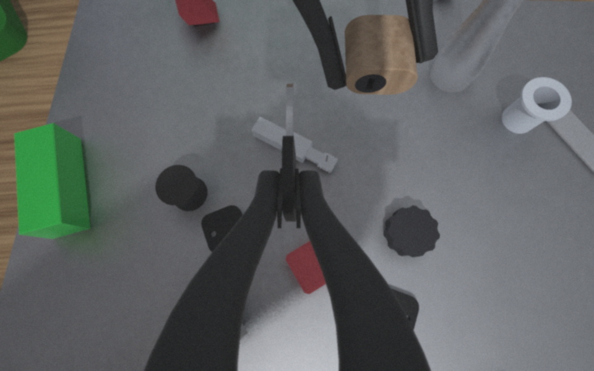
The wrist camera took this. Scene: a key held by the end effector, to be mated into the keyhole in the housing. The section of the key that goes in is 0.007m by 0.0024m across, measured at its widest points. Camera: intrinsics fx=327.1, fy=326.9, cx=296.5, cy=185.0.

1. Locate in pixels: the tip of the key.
(290, 85)

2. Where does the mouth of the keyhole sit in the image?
(370, 83)

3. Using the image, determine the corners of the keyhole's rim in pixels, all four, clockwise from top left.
(368, 78), (375, 78), (371, 89), (365, 88)

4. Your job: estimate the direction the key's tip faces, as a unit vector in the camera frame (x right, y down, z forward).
[0.00, -0.97, 0.26]

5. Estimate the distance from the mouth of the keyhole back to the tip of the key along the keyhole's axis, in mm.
10.8 mm

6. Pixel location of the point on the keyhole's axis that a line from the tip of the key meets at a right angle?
(371, 106)

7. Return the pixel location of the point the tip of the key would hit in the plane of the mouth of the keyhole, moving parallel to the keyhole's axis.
(290, 60)

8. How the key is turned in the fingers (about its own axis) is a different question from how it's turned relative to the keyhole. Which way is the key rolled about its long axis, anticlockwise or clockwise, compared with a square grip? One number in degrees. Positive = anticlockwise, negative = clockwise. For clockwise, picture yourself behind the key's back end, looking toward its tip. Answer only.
3

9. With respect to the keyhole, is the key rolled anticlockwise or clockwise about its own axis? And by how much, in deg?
anticlockwise, 2°

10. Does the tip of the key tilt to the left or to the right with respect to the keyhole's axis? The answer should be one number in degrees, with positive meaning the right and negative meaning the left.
-1

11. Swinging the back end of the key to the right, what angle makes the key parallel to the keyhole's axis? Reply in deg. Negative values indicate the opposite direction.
-1

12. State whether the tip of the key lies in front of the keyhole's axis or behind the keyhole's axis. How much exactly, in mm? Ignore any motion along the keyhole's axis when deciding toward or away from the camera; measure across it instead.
in front, 17.8 mm

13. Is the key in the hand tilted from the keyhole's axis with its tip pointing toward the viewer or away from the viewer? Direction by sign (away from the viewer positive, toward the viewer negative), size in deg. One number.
-2
